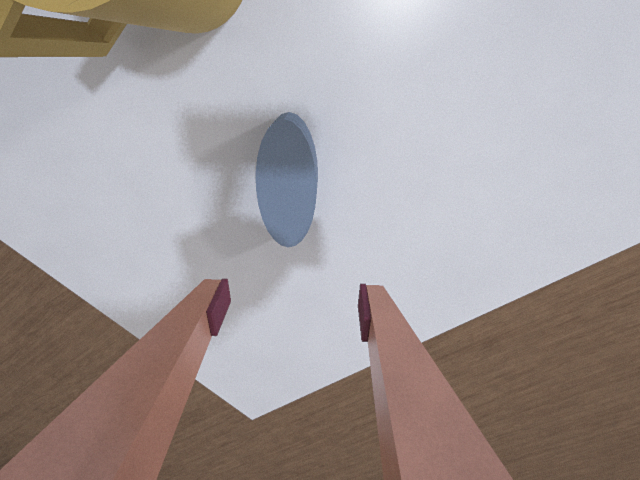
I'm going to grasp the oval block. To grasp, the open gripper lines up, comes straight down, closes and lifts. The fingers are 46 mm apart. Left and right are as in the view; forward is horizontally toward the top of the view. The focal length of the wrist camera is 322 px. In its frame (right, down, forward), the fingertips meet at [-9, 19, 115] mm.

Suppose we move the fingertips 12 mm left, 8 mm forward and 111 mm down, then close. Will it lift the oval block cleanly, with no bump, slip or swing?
Yes.

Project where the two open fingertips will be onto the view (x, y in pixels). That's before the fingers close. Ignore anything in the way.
[255, 171] and [327, 173]

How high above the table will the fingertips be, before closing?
14 mm
